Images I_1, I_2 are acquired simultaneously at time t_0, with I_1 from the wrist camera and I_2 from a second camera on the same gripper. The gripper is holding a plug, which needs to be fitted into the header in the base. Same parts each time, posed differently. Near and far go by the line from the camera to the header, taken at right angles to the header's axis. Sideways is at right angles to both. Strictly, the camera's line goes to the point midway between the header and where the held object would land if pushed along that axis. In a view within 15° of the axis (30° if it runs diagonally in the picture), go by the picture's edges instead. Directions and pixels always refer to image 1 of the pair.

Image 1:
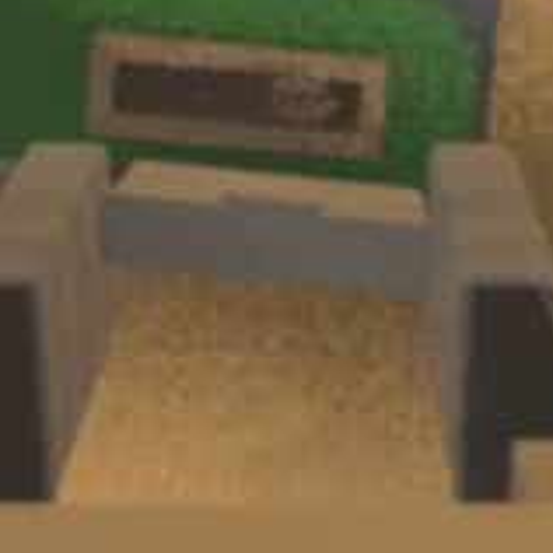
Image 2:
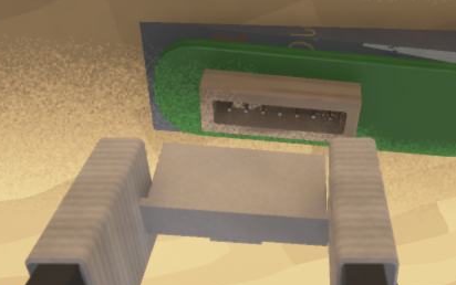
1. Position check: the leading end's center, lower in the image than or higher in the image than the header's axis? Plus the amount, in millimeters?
lower, 9.0 mm
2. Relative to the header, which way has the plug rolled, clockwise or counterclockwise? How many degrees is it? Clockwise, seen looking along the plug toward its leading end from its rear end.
clockwise, 1 degree
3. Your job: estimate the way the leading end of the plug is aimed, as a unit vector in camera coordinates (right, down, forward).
[0.00, -0.13, 0.99]
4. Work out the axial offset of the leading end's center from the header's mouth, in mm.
26.2 mm

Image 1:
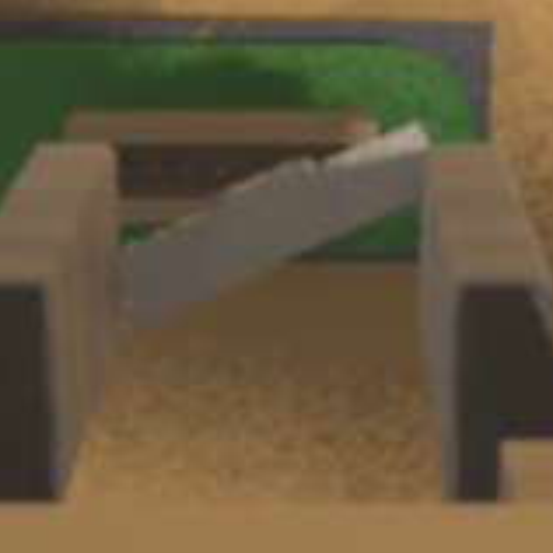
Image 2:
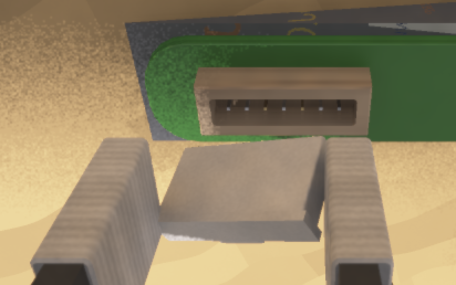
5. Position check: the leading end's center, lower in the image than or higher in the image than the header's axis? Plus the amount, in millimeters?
lower, 2.6 mm
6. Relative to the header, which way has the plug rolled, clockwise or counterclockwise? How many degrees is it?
counterclockwise, 22 degrees
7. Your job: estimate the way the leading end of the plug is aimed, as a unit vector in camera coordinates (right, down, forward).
[-0.23, 0.13, 0.96]
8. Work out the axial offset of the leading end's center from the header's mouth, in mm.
17.1 mm

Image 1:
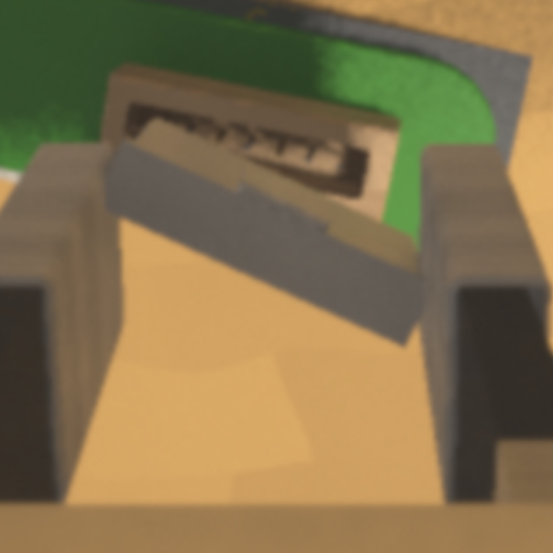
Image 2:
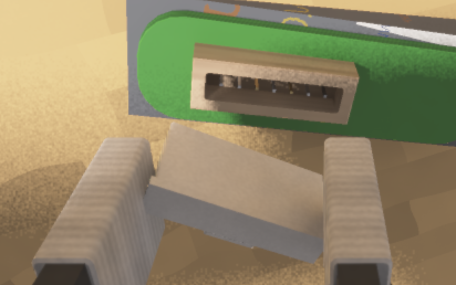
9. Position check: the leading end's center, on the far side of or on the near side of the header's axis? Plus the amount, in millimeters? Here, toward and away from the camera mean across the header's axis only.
near side, 4.2 mm
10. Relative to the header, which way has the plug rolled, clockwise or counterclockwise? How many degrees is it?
clockwise, 15 degrees
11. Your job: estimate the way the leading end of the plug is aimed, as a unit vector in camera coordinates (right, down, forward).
[0.00, -0.13, 0.99]
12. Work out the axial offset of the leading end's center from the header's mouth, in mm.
25.5 mm
